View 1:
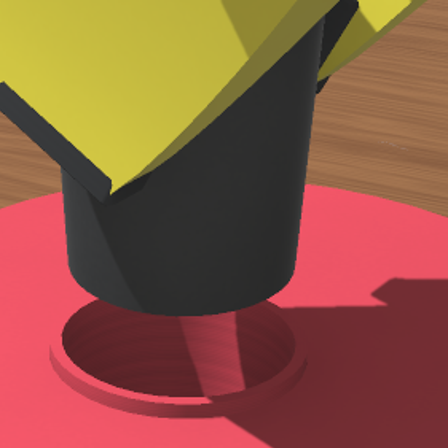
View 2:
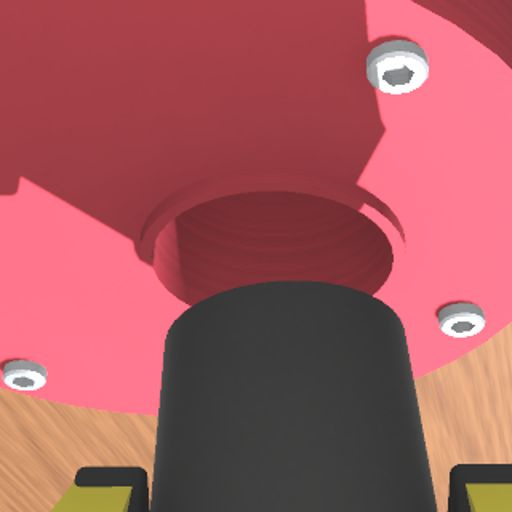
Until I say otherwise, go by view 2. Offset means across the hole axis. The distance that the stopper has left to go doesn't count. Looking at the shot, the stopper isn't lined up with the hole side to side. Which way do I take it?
Left
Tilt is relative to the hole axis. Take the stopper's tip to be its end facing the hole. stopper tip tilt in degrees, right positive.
-3
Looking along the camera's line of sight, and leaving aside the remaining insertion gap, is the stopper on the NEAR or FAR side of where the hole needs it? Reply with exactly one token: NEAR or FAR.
NEAR
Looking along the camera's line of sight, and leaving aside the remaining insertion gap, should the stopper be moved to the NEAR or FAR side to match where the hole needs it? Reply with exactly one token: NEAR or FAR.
FAR
